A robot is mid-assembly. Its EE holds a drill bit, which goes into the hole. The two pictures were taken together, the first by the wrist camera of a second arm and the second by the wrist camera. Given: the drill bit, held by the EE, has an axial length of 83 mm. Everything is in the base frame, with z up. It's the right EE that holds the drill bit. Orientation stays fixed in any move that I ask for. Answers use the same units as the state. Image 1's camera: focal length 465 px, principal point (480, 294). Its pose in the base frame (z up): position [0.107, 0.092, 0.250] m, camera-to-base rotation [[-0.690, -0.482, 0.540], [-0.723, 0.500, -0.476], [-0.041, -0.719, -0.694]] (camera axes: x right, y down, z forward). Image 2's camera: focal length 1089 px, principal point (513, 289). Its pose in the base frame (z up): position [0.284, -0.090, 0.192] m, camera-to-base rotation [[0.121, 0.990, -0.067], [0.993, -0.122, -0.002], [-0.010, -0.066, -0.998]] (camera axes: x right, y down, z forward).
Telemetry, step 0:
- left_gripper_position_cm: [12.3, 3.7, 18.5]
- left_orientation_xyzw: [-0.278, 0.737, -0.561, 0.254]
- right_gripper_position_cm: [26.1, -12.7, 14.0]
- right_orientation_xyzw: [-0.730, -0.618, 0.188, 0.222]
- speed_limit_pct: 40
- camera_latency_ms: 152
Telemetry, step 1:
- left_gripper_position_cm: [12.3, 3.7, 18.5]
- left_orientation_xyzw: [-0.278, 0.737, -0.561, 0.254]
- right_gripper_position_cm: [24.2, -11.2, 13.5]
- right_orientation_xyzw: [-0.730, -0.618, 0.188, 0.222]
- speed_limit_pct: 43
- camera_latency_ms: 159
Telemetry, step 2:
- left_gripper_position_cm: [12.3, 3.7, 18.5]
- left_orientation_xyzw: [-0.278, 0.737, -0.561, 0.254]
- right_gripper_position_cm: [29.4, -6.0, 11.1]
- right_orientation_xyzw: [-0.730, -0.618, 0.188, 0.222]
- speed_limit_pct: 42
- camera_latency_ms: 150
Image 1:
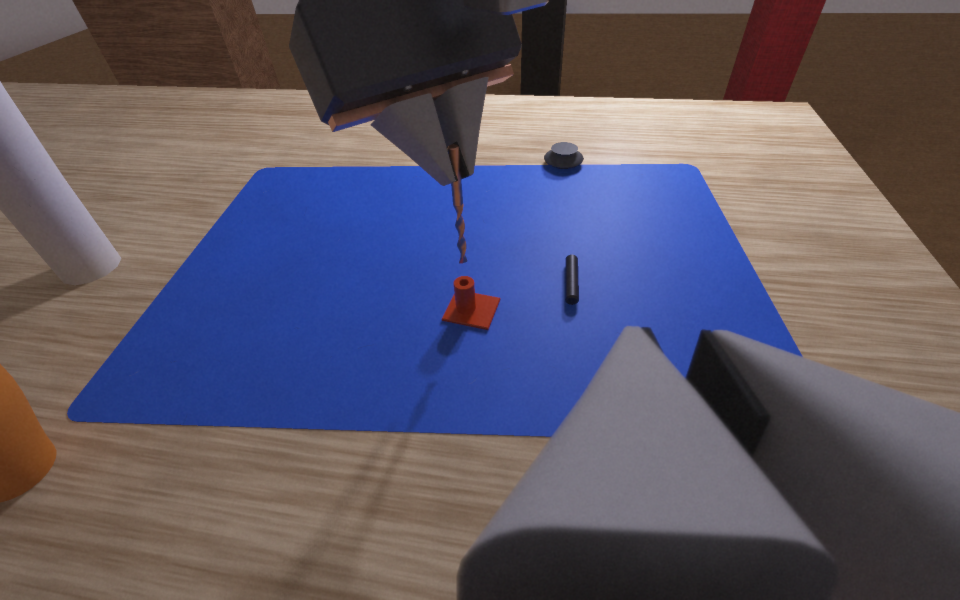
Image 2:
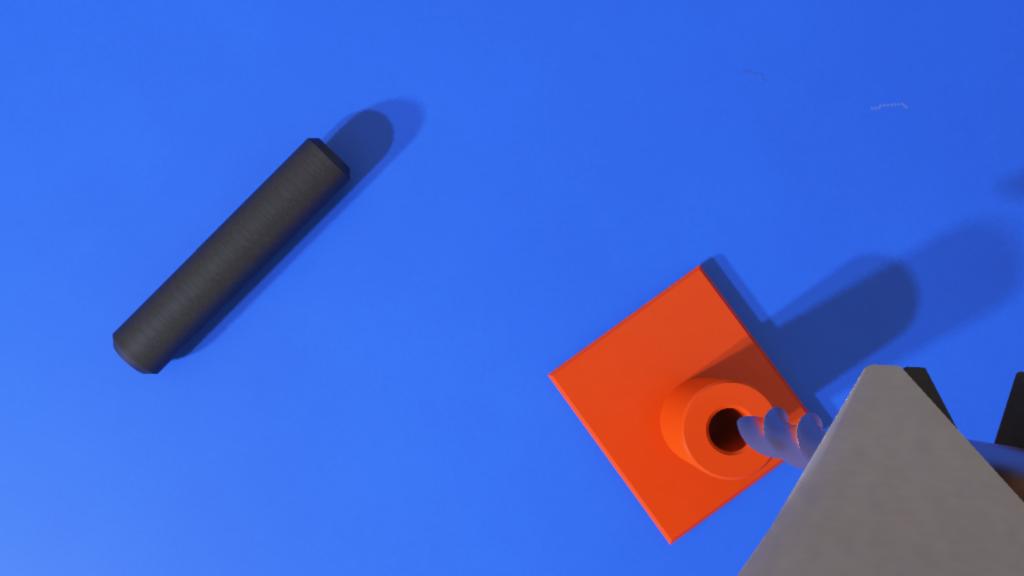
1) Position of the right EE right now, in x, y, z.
[29.4, -6.0, 11.1]
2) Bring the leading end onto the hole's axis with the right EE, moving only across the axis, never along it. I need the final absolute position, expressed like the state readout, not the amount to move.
[29.5, -6.0, 11.1]
